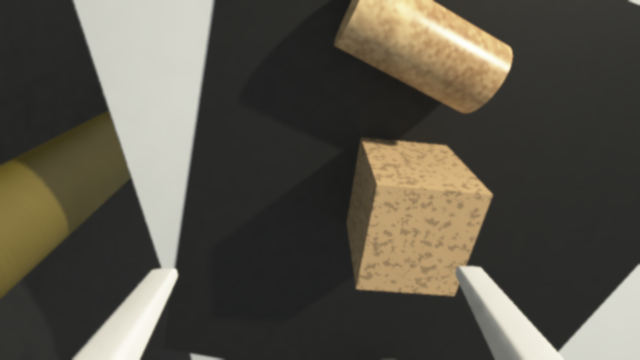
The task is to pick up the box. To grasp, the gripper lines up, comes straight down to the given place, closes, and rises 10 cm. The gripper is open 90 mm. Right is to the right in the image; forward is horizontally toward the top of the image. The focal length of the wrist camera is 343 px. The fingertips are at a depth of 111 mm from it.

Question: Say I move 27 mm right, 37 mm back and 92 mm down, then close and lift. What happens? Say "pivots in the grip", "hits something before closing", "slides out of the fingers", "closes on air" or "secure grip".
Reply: hits something before closing

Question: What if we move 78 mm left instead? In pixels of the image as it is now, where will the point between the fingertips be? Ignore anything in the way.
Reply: (72, 273)

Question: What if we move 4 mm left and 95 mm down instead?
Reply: (309, 156)

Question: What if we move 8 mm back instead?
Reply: (317, 290)
